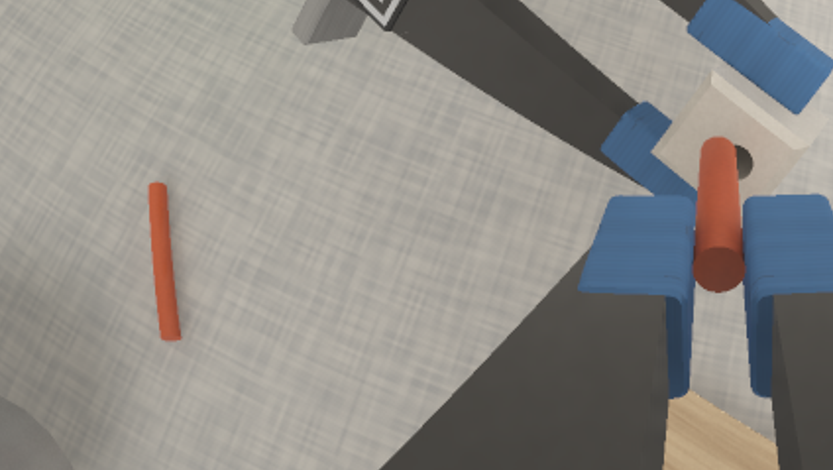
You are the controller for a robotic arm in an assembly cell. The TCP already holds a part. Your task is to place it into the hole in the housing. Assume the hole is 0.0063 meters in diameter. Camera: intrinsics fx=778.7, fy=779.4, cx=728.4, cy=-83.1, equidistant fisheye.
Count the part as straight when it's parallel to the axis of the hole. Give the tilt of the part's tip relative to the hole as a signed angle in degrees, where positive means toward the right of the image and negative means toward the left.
-16°

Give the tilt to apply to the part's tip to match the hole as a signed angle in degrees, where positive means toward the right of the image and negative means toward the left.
+16°

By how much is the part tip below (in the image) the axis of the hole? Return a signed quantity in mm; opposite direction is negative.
-2.4

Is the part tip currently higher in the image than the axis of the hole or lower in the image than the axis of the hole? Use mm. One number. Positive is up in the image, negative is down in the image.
2.4

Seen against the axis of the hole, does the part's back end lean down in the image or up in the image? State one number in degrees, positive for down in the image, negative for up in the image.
3

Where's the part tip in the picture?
(718, 153)

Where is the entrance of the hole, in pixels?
(735, 162)

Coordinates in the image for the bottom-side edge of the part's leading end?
(718, 169)

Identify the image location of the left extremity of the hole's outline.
(717, 161)

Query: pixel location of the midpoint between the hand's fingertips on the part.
(718, 241)

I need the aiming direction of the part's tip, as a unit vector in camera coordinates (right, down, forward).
[-0.02, 0.00, 1.00]

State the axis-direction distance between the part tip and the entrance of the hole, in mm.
3.6 mm

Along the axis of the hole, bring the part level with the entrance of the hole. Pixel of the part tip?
(723, 148)

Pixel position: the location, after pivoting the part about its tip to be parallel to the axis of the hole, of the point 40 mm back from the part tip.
(622, 230)

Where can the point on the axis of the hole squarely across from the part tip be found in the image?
(729, 168)
